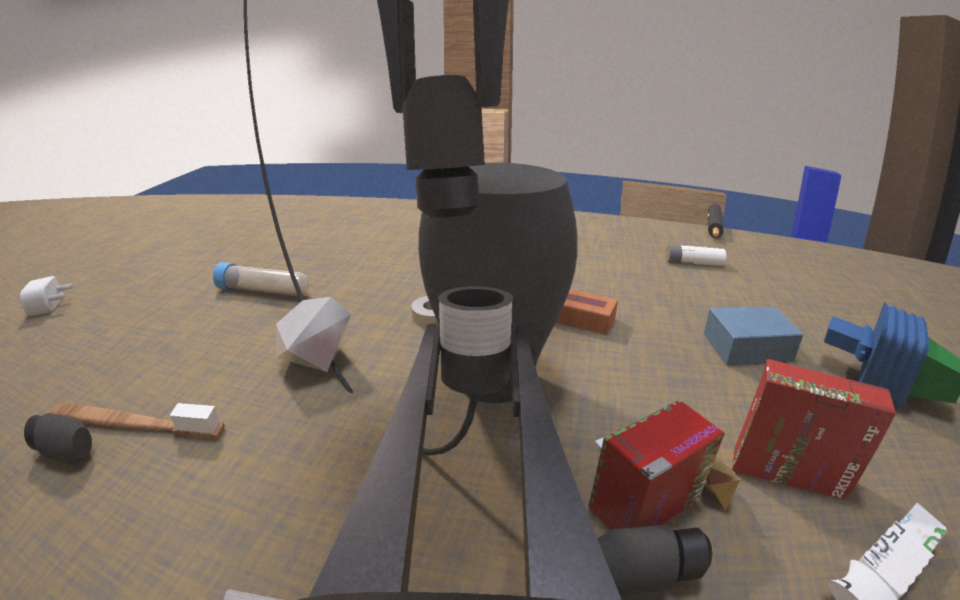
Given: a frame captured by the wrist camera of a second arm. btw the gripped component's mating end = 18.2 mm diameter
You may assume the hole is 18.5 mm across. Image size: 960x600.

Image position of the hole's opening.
(475, 297)

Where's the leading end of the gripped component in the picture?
(448, 214)

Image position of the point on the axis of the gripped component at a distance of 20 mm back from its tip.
(444, 146)

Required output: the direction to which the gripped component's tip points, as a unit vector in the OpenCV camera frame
[0.06, 0.96, 0.29]

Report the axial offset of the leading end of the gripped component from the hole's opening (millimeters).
27.4

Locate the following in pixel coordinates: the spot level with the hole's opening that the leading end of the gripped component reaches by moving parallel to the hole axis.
(449, 303)

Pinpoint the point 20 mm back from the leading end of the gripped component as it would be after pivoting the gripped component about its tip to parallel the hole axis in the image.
(448, 146)

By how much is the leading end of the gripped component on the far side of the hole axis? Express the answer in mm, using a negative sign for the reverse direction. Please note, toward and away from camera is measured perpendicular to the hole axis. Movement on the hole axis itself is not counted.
-5.3

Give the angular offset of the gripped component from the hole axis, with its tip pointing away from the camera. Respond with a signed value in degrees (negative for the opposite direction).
-2

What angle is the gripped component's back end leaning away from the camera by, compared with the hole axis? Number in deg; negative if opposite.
2

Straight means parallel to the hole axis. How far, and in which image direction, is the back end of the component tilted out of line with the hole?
4° to the left

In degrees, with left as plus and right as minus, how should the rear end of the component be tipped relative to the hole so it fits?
-4°
